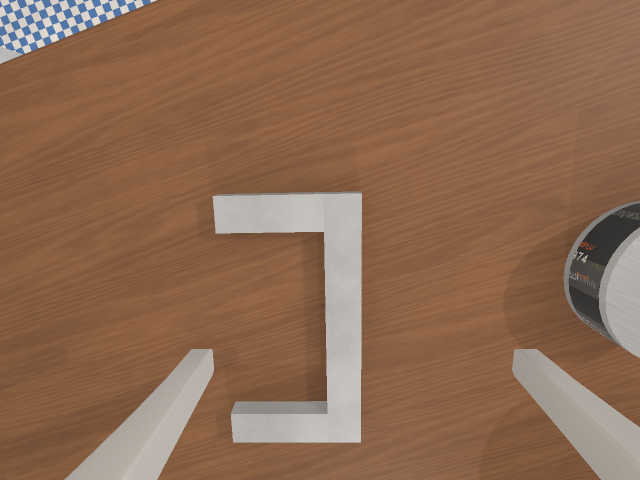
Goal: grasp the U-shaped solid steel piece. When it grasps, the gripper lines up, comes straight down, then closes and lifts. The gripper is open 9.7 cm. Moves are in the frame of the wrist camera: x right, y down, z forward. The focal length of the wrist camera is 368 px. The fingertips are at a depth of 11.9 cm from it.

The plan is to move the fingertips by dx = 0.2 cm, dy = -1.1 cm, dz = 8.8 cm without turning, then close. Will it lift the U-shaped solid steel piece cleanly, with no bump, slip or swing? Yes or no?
No

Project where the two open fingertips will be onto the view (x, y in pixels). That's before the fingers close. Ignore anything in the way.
(261, 290) and (433, 289)

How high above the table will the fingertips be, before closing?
2.1 cm

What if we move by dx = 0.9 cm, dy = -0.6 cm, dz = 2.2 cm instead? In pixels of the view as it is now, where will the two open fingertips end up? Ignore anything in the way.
(252, 326) and (505, 325)

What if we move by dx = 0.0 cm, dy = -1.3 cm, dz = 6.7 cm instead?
(251, 291) and (443, 290)

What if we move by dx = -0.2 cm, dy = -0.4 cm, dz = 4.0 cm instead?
(236, 321) and (460, 321)

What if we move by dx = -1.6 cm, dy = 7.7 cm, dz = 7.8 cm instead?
(226, 456) and (407, 457)

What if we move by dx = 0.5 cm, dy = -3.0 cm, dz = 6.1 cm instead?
(258, 258) and (456, 256)

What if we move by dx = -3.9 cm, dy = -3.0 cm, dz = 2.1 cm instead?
(127, 263) and (381, 261)
